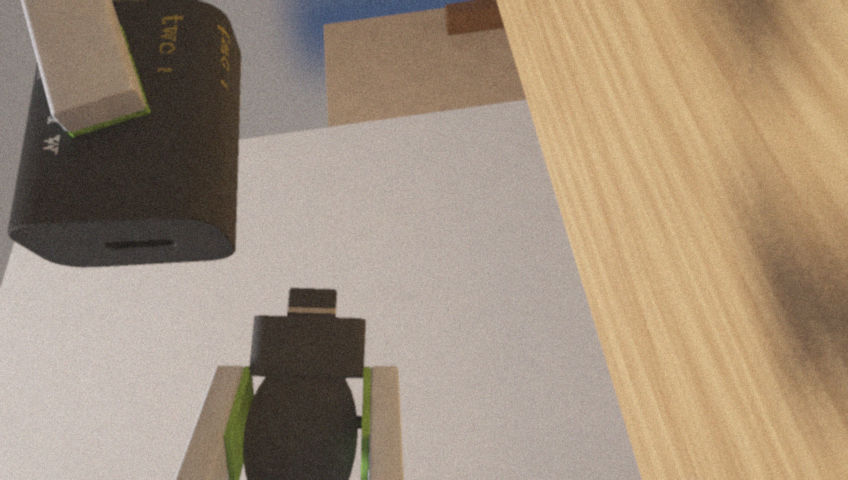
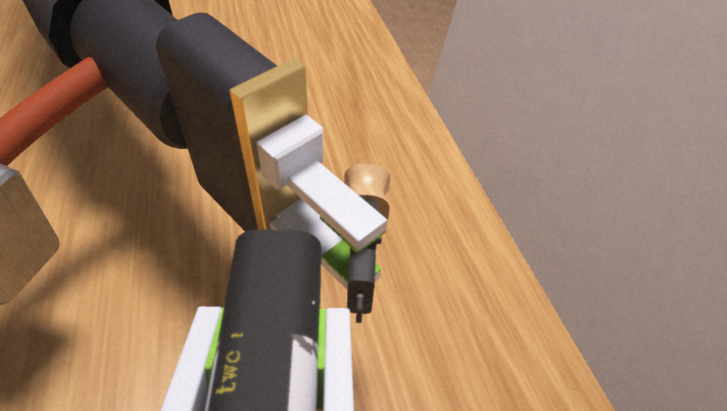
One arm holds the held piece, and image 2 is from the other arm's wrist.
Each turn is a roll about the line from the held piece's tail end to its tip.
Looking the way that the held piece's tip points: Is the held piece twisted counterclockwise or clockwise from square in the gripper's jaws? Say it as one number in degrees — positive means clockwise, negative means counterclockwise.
0
